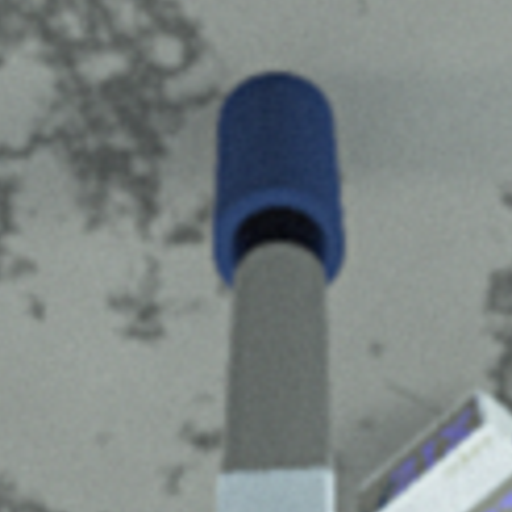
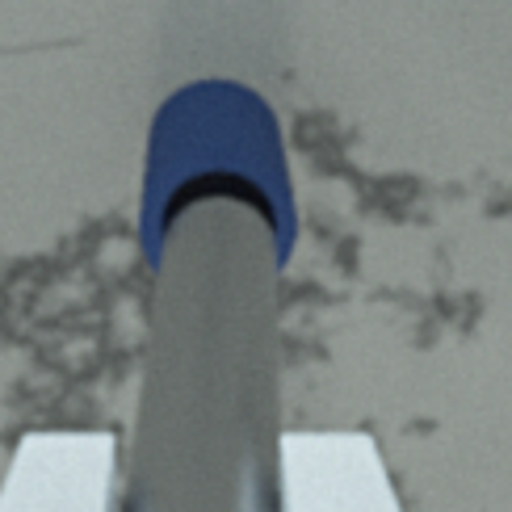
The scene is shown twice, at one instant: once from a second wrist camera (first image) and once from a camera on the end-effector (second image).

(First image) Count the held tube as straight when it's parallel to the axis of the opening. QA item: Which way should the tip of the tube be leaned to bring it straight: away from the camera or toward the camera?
The tip should be leaned 1.8° toward the camera.
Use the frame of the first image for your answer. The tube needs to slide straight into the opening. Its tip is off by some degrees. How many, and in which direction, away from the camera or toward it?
1.8 degrees, away from the camera.
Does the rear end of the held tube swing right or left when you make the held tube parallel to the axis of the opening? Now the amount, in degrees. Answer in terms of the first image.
Right, 1.1°
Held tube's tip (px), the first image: (279, 285)
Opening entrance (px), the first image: (278, 248)
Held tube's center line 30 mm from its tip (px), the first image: (277, 432)
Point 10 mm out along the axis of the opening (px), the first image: (279, 292)
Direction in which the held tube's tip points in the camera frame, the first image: [0.00, -0.55, 0.83]
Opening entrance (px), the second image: (218, 226)
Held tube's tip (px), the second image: (219, 251)
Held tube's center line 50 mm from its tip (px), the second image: (204, 486)
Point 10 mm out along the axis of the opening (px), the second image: (219, 256)
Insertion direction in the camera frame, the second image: [0.00, -0.45, 0.89]
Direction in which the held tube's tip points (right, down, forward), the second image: [0.03, -0.47, 0.88]
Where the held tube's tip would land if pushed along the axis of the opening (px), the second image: (218, 226)
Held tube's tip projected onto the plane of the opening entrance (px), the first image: (278, 248)
